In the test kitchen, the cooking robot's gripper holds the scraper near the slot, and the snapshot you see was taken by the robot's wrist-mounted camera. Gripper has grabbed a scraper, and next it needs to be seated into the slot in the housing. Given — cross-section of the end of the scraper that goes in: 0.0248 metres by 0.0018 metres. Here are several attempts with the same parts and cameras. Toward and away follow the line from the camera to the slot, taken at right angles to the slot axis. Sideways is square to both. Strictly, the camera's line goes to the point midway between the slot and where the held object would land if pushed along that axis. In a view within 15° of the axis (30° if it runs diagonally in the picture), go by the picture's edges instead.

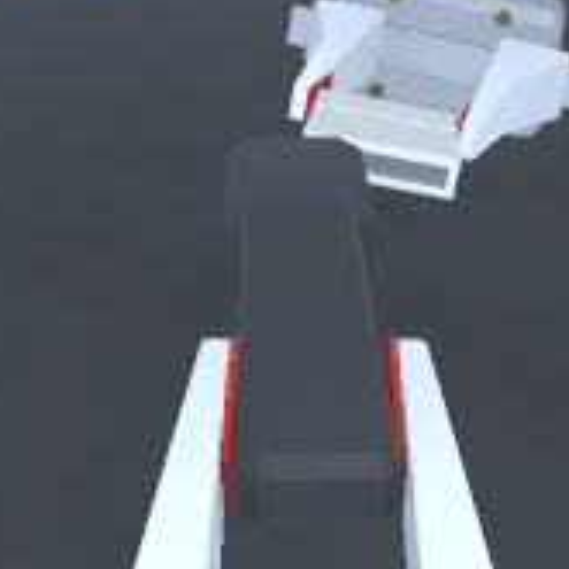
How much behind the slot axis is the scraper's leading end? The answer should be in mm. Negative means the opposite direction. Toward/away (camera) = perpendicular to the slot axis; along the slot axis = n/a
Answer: -2
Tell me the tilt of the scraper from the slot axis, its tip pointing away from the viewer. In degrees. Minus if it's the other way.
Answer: -5
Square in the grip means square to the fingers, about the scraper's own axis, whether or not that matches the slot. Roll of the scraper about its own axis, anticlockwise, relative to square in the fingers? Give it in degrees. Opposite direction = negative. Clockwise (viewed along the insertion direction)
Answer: 0
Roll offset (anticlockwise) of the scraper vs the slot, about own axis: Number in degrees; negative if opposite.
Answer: +10
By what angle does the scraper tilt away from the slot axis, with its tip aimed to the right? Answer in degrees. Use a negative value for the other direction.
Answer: -9
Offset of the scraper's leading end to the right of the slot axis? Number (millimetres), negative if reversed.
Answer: -17
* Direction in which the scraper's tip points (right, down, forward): [-0.06, -0.43, 0.90]
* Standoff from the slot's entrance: 3 mm

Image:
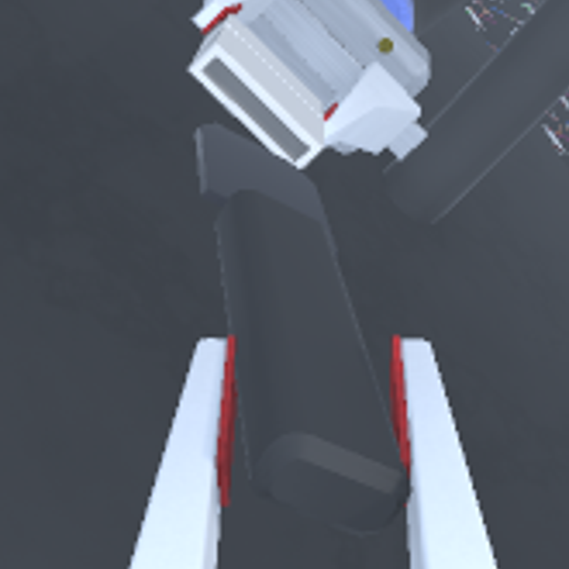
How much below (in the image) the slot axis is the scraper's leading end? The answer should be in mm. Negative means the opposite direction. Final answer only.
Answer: +3
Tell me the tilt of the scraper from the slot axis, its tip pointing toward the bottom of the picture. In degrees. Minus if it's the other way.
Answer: -5
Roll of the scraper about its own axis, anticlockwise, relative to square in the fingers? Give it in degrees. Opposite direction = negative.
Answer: -31
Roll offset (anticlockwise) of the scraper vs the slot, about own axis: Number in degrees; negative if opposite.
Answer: +14
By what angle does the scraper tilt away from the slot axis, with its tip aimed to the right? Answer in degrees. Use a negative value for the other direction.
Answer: -8
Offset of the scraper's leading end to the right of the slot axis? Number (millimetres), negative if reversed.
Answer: 0
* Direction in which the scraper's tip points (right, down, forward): [-0.15, -0.42, 0.90]
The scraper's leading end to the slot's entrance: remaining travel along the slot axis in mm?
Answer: Unclear from nearly end-on: roughly 11 to 35 mm. A look from the side would settle it.

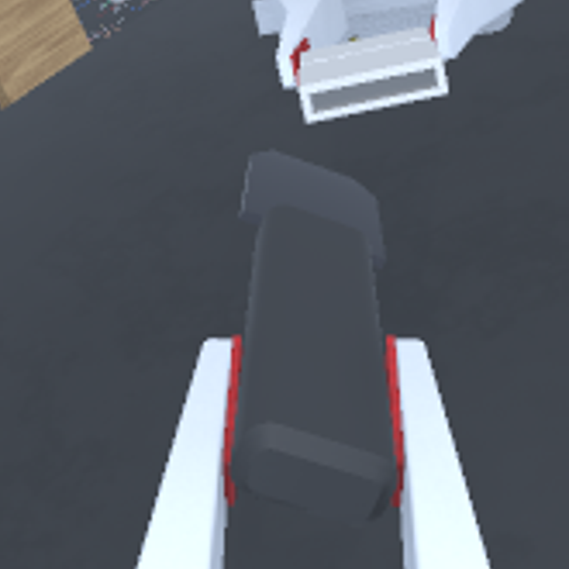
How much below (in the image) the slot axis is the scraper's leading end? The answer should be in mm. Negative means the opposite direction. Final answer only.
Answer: +10
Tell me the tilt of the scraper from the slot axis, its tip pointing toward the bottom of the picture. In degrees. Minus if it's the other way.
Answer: -2
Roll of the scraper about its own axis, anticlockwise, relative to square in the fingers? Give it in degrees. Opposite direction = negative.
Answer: -20
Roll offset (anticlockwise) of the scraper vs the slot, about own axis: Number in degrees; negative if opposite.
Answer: -33
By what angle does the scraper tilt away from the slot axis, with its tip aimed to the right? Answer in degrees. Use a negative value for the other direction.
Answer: 0
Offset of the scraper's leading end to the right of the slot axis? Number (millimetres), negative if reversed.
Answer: -13
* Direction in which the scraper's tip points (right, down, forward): [-0.02, -0.36, 0.93]
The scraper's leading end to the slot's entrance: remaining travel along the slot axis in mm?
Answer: Unclear from nearly end-on: roughly 20 to 45 mm. A look from the side would settle it.

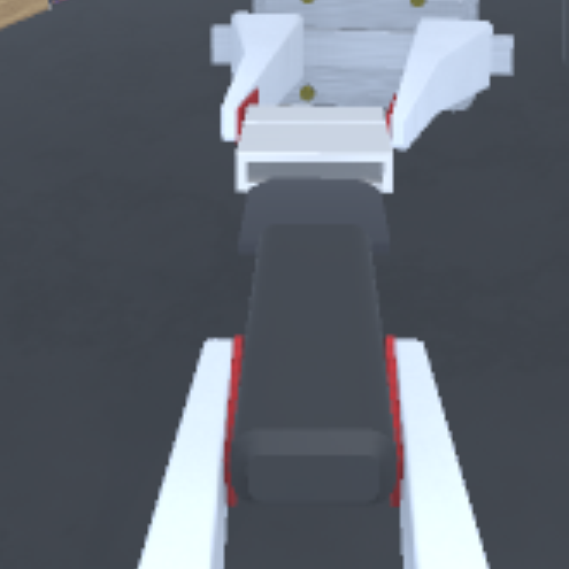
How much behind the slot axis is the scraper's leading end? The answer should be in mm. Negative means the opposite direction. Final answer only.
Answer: 0
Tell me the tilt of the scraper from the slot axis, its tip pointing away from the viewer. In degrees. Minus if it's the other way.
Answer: 0
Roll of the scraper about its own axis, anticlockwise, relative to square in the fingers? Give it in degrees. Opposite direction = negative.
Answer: 0
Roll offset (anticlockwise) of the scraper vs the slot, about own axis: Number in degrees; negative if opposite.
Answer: 0
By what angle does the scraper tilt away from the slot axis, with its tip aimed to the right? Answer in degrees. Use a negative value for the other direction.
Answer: 0
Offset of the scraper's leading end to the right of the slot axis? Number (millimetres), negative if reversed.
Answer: 0
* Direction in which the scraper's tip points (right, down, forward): [-0.02, -0.33, 0.94]
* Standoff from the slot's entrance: 5 mm

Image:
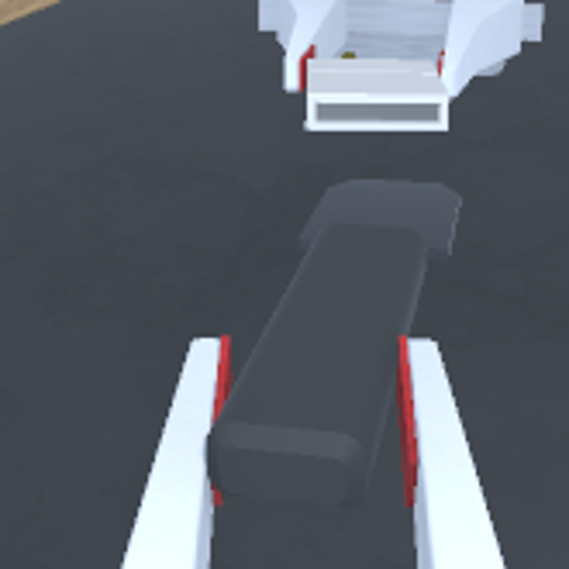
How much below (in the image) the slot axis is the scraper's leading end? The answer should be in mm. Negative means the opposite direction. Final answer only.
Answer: +6
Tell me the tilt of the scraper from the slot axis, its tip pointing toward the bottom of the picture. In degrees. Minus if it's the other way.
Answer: 0
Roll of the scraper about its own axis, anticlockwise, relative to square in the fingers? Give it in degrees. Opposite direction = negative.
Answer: 0
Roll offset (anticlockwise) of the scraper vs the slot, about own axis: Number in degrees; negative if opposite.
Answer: 0
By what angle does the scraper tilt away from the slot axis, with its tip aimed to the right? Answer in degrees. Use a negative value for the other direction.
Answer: +11
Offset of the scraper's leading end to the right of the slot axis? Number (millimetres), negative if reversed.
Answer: +3
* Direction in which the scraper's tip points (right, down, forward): [0.17, -0.32, 0.93]
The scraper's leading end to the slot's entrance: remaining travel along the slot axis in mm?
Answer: Unclear from nearly end-on: roughly 26 to 52 mm. A look from the side would settle it.

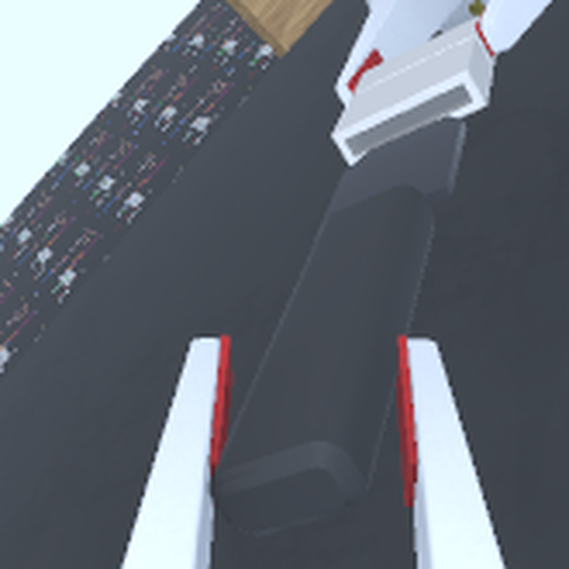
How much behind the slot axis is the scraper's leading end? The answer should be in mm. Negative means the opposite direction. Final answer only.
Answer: -2
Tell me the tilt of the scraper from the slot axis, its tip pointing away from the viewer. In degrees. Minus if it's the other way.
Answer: 0
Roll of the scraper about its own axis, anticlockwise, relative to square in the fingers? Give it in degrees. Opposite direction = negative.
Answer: +30
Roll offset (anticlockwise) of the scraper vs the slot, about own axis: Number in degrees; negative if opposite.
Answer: -1
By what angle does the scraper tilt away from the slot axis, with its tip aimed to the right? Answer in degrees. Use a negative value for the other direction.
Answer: 0
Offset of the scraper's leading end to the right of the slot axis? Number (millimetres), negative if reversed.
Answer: +1
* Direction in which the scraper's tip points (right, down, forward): [0.18, -0.44, 0.88]
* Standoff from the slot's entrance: 10 mm

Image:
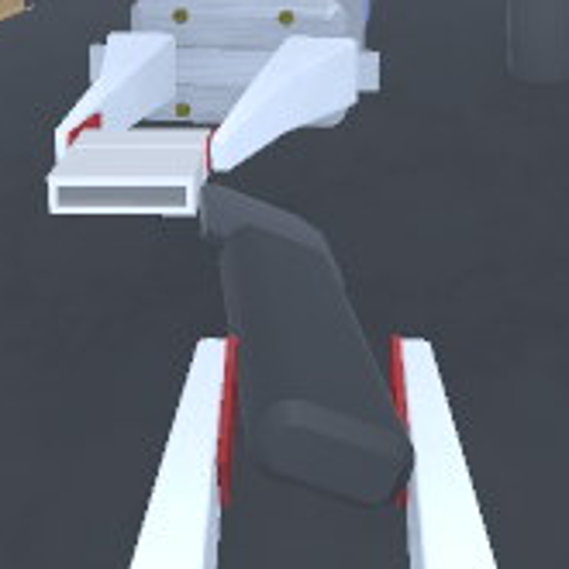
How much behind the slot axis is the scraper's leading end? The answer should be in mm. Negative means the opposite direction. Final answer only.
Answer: -13
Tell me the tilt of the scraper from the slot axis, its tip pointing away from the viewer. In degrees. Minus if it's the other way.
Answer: +5
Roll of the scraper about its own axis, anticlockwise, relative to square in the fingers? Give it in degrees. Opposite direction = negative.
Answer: -24
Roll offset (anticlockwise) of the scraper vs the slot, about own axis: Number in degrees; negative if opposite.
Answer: -24
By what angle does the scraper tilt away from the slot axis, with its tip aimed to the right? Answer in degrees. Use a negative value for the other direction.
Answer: -6
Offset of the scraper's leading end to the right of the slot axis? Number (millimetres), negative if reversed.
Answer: +26
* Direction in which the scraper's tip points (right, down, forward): [-0.14, -0.28, 0.95]
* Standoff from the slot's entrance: 12 mm

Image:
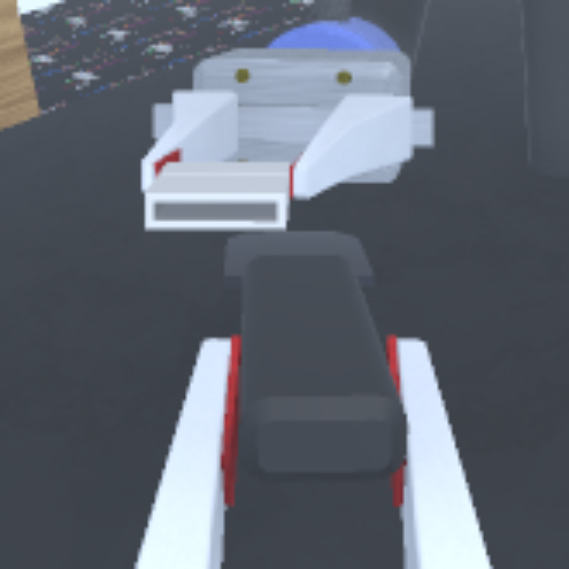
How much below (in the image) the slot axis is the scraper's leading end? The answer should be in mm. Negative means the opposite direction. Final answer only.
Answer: -1
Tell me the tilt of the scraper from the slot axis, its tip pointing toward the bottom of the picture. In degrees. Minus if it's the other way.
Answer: +1
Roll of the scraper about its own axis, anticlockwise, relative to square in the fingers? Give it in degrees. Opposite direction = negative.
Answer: 0
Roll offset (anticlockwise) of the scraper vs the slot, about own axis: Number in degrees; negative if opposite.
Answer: 0
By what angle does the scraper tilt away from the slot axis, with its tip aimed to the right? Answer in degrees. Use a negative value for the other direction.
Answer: -3
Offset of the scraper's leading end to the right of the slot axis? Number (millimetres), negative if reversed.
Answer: +17
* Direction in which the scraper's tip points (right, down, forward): [-0.07, -0.20, 0.98]
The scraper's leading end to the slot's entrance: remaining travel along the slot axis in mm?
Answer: Unclear from nearly end-on: roughly 21 to 47 mm. A look from the side would settle it.
